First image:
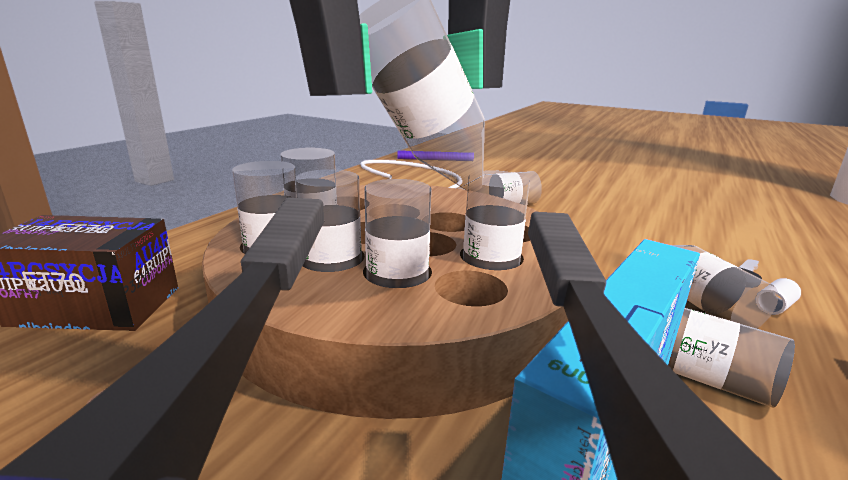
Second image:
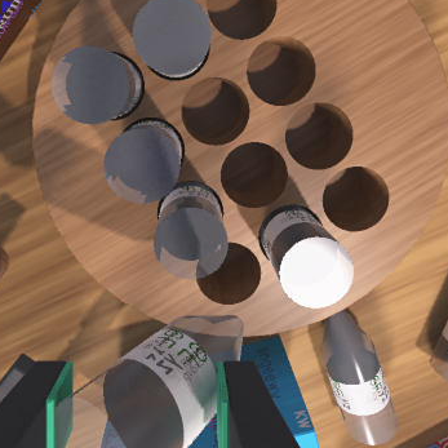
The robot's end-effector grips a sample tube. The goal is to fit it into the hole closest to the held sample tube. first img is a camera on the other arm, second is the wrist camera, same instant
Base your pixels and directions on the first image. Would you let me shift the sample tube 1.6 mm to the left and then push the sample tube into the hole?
No. That move goes the wrong way. Swing the sample tube's rear end 25 degrees to the right and 24 degrees further from the camera, pivoting on its tip. Move the sample tube 1.6 mm to the right. Then guide it straight in.
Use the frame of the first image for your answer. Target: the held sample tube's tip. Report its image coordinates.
(474, 186)
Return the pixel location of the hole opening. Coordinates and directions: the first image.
(471, 287)
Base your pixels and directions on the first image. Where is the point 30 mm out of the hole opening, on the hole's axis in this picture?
(476, 219)
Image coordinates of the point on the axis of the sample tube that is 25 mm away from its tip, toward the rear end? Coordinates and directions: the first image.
(447, 134)
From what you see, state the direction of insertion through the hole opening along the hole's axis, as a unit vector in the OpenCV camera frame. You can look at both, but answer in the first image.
[-0.03, 0.92, 0.40]
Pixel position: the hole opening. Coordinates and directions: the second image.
(228, 273)
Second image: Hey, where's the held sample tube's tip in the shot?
(235, 324)
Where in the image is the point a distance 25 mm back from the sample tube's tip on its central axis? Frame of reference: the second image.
(197, 359)
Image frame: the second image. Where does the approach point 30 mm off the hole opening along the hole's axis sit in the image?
(235, 306)
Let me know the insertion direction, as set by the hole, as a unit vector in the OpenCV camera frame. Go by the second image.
[0.00, -0.11, 0.99]
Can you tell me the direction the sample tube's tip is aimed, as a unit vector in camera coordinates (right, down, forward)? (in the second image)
[0.56, -0.07, 0.82]
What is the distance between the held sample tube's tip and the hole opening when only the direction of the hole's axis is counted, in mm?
43.9
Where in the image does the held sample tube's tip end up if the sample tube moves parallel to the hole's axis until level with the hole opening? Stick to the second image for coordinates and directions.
(225, 272)
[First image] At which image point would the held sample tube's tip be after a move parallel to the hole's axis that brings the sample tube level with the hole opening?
(467, 287)
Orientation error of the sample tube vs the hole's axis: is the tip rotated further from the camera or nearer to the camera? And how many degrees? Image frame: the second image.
10 degrees further
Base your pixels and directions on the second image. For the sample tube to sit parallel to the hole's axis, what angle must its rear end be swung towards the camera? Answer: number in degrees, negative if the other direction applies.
-10
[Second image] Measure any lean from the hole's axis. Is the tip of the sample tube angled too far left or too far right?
Too far right
